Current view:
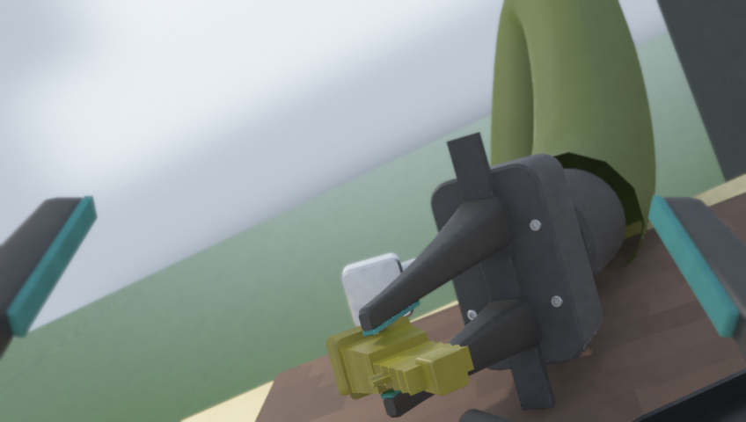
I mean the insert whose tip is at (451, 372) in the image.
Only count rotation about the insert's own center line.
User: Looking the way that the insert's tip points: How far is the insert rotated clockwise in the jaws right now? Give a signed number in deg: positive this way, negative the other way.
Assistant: -1
